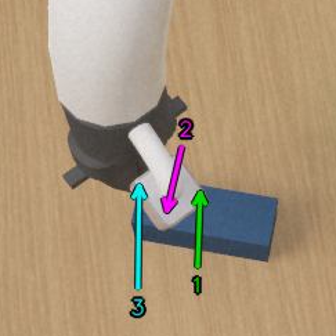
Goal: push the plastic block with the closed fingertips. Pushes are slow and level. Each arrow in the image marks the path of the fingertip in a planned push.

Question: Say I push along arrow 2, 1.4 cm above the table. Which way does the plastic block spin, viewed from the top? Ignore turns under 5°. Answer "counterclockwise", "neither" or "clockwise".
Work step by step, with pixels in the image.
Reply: The push goes from (181, 147) to (166, 210).
In the image, it goes mostly down.
The center of mass is at (205, 219).
The push's line passes left of the center of mass.
Pushing down, left of the center of mass, turns it counterclockwise.
Answer: counterclockwise
